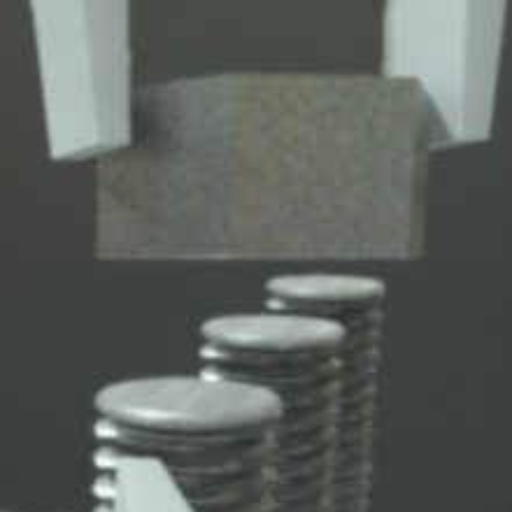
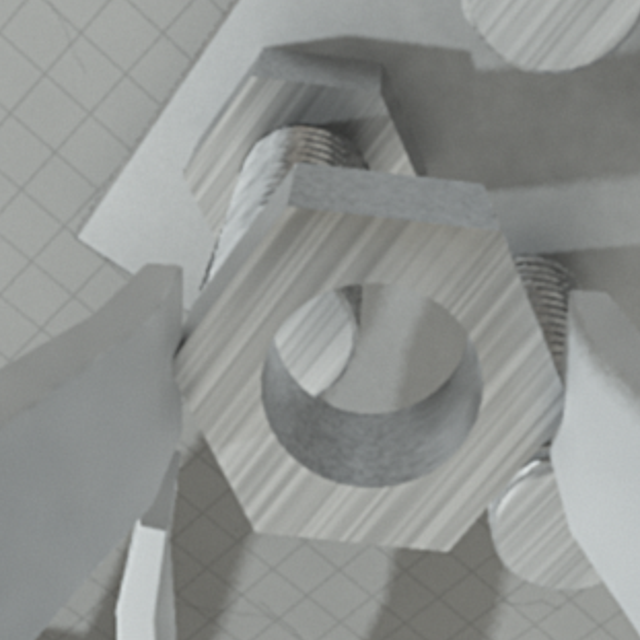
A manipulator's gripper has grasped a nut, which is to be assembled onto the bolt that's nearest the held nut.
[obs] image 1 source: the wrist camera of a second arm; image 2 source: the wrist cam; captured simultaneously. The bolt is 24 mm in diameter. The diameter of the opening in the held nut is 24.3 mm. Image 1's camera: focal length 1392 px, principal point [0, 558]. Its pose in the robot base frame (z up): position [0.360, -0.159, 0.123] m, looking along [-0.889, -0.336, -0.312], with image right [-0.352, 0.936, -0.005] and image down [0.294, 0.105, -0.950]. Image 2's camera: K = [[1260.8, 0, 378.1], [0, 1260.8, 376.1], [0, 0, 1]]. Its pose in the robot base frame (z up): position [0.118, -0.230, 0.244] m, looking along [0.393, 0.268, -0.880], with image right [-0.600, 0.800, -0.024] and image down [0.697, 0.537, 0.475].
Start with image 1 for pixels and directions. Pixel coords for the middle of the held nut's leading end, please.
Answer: [262, 258]
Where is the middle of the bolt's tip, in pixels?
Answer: [188, 394]
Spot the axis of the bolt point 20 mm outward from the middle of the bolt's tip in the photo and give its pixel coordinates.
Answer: [194, 231]
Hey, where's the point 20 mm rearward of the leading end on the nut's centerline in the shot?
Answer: [268, 98]
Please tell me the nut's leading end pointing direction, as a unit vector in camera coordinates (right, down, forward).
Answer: [0.00, 0.98, 0.21]
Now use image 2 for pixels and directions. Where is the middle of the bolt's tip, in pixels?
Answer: [273, 335]
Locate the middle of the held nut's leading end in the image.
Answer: [371, 324]
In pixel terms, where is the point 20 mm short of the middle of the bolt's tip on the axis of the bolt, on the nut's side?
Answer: [258, 407]
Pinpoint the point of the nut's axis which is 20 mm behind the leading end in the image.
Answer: [372, 387]
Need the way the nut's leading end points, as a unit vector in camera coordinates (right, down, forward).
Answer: [-0.01, -0.38, 0.92]
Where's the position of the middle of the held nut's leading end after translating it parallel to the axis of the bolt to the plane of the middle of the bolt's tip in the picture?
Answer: [374, 274]
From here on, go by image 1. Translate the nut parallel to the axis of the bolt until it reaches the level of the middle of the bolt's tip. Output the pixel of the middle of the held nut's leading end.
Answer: [256, 375]
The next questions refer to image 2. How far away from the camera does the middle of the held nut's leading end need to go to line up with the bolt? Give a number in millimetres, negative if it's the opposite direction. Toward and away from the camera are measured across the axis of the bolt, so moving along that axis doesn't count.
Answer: 11.4
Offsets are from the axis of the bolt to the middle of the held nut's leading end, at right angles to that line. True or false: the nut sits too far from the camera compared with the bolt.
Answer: False
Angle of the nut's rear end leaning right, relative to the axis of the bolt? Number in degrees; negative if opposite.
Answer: 1
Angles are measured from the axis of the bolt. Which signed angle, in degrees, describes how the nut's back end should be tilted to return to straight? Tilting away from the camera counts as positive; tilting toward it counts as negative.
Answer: +6°
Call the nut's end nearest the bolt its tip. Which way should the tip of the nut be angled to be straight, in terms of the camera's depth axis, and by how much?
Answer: Toward the camera, 6°
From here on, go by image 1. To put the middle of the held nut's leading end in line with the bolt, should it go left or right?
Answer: left
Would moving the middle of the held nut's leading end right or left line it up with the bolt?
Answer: left
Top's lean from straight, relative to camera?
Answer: 6° away from the camera.
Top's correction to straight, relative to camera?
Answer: 6° toward the camera.
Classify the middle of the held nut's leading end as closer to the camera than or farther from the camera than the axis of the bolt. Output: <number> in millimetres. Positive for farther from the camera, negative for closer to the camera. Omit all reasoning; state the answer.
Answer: 14.5
